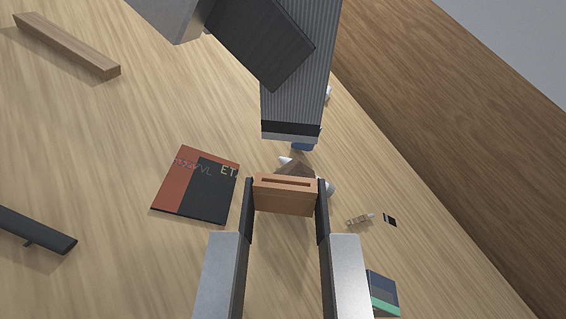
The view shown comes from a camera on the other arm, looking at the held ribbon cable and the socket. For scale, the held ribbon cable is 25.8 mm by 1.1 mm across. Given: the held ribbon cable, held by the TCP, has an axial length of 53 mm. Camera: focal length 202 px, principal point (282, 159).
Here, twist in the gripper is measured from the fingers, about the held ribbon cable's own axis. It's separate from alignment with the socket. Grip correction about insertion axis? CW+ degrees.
+6.8°
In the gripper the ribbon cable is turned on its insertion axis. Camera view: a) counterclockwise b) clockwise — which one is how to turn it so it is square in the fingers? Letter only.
b
